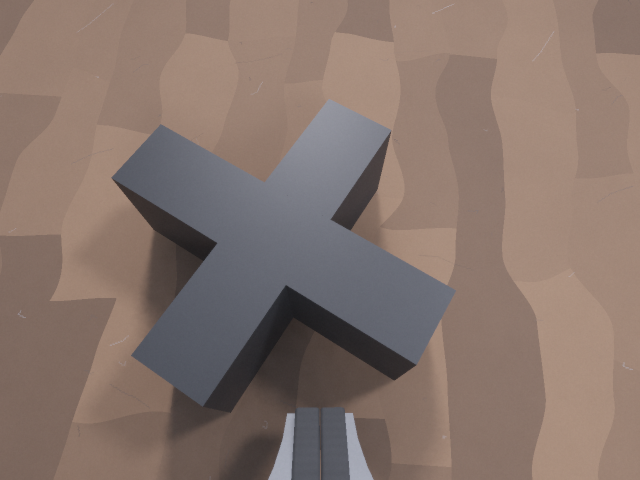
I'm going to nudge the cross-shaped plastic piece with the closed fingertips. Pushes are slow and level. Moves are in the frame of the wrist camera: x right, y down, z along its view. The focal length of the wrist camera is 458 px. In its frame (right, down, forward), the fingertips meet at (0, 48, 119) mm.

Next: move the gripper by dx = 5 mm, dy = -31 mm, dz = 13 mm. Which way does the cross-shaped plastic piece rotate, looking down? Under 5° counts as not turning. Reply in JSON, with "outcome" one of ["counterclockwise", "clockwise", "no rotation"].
{"outcome": "counterclockwise"}

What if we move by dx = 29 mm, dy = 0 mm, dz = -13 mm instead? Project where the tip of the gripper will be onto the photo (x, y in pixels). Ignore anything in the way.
(445, 446)

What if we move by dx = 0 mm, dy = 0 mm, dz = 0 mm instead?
(320, 424)

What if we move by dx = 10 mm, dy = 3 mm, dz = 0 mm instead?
(358, 435)

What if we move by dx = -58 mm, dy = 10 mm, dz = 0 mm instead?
(96, 460)

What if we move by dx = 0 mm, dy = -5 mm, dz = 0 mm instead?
(320, 403)

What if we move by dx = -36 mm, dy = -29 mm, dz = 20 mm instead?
(202, 300)
